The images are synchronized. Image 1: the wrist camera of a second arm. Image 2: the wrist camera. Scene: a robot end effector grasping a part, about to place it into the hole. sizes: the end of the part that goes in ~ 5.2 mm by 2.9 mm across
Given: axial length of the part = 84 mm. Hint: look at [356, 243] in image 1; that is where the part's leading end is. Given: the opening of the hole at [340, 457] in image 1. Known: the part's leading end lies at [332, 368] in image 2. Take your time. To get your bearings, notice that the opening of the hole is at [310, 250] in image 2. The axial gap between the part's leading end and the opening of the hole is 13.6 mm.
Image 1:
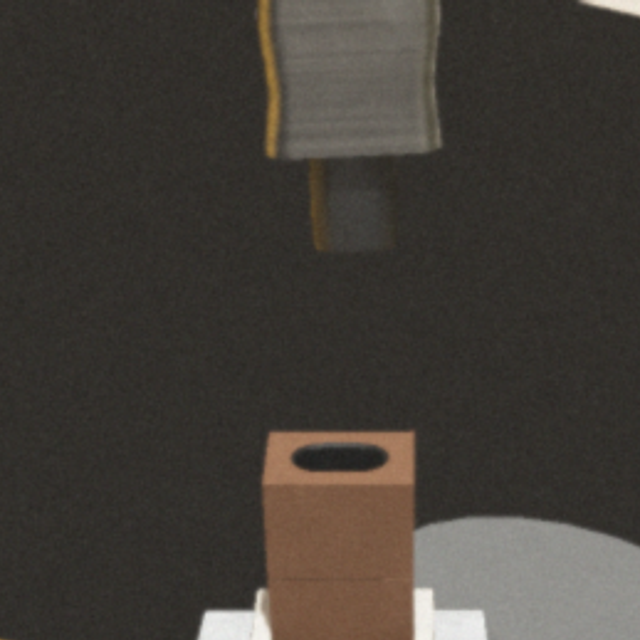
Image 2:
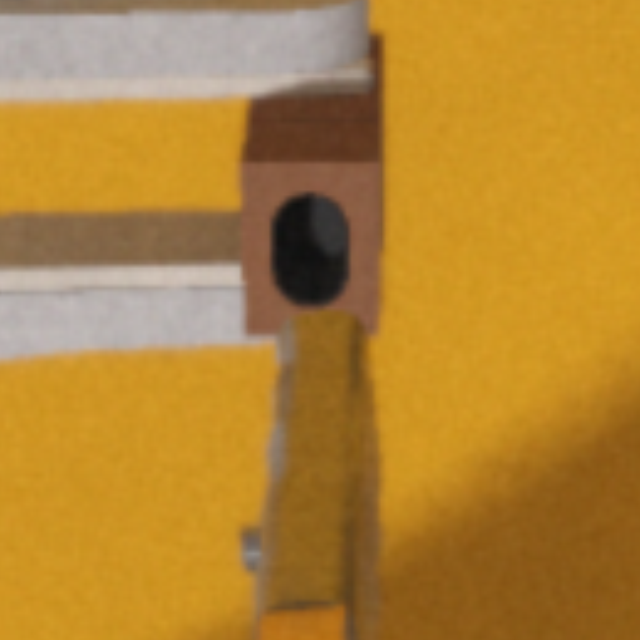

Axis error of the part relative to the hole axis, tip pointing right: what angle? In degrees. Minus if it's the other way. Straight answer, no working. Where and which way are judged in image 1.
1
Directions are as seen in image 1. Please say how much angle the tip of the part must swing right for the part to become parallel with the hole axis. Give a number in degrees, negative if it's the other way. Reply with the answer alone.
-1
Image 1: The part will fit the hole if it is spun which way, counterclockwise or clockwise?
clockwise
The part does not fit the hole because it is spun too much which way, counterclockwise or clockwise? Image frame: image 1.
counterclockwise
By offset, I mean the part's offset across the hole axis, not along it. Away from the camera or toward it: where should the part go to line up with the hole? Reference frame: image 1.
Toward it
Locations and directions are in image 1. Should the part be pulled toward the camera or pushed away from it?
pulled
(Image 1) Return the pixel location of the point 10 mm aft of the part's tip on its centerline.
[349, 73]
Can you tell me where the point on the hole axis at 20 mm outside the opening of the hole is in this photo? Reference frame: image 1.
[331, 145]
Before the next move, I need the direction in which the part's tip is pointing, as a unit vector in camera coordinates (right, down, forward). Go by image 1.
[0.02, 0.82, 0.57]
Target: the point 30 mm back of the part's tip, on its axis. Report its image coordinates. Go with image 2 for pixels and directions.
[318, 621]
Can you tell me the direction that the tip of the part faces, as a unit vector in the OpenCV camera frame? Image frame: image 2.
[0.00, -0.51, 0.86]
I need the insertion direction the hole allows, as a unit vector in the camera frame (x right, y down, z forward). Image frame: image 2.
[0.01, -0.52, 0.85]
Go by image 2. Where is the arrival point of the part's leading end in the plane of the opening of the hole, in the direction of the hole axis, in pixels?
[338, 274]
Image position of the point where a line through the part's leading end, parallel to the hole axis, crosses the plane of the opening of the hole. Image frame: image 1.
[360, 446]
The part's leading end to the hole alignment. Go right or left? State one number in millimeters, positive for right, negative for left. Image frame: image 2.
-1.6
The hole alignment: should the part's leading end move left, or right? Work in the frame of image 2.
Left
